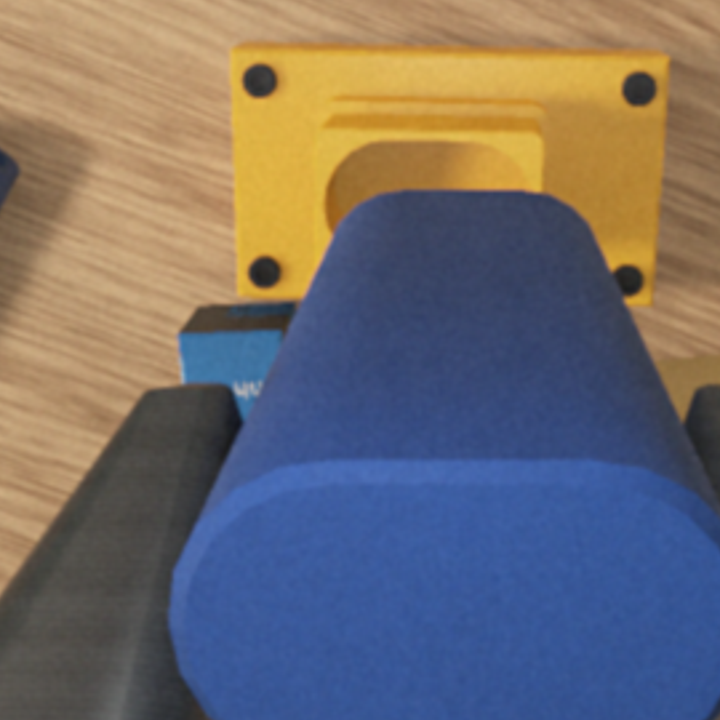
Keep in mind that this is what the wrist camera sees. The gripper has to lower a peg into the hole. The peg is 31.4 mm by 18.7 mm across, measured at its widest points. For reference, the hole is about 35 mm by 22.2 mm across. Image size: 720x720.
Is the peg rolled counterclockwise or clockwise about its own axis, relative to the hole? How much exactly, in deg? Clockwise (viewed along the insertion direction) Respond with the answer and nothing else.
Counterclockwise, 1°
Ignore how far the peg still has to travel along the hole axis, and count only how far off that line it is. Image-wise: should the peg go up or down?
Down
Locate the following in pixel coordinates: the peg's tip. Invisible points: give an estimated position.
(463, 270)
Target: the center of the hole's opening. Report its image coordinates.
(428, 207)
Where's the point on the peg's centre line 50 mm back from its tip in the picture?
(463, 402)
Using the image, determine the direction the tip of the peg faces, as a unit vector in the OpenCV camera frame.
[0.01, -0.32, 0.95]
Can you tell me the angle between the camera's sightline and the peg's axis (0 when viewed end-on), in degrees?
12°
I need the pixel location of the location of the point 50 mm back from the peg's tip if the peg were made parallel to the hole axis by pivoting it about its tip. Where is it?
(457, 413)
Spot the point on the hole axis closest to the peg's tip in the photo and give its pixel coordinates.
(405, 332)
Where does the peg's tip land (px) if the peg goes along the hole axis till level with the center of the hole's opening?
(468, 163)
